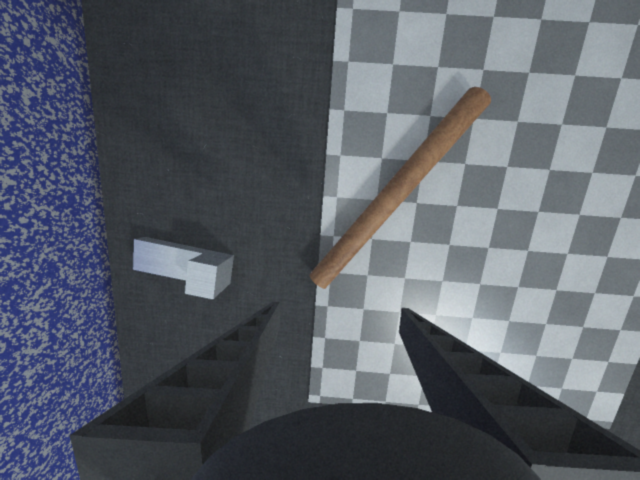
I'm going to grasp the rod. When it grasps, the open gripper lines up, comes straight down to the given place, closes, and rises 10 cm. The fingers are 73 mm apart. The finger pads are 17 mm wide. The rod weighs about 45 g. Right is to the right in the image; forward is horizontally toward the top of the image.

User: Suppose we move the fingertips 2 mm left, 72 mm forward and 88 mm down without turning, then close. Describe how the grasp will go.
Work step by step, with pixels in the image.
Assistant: Open fingertips: (294, 194) and (373, 196)
Their height above the table: 9 mm
Way in: a finger hits the rod at (380, 206).
Answer: A finger hits the rod on the way in.
